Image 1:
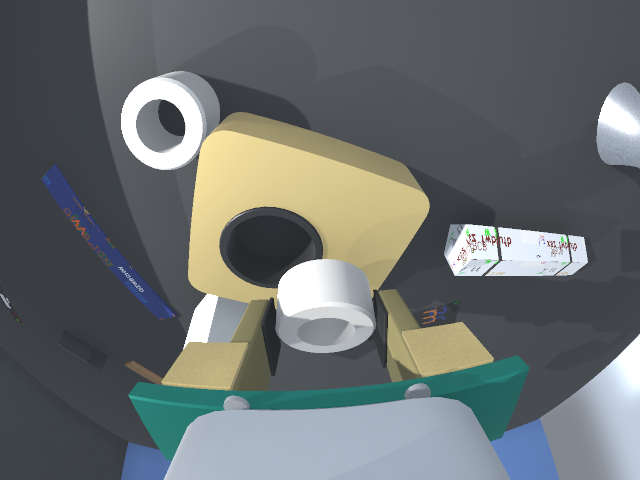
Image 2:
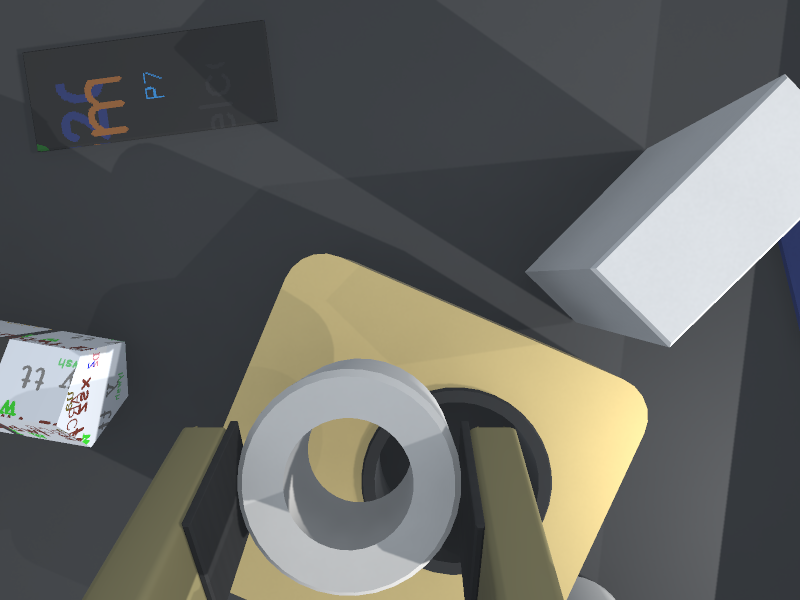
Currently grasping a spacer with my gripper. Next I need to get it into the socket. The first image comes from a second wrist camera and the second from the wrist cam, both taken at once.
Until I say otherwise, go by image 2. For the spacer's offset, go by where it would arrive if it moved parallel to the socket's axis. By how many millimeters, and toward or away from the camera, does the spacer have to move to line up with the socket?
11.7 mm away from the camera.
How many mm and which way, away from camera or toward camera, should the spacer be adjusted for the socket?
11.7 mm away from the camera.
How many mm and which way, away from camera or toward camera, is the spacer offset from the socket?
11.7 mm toward the camera.
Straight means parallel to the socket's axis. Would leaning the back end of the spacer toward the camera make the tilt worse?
Yes
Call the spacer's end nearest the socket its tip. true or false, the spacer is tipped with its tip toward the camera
false
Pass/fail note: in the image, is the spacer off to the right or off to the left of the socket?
Off to the left
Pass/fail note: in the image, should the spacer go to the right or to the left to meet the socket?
To the right
